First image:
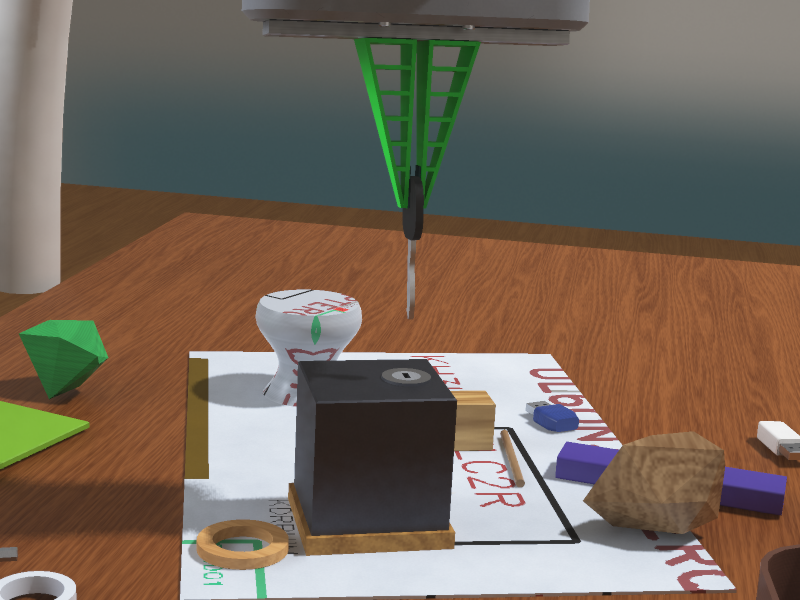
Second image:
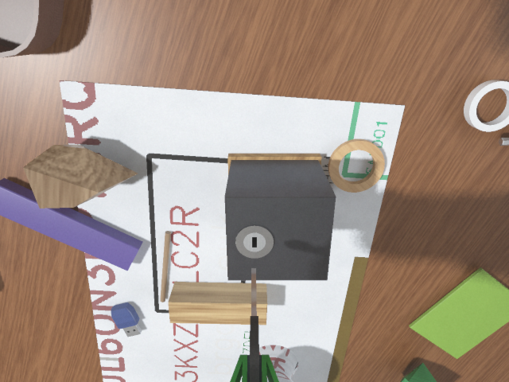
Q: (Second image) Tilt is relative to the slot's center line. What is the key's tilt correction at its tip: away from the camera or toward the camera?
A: The tip needs 7° away from the camera.
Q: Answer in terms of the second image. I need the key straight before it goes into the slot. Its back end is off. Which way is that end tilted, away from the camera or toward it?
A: Away from the camera.
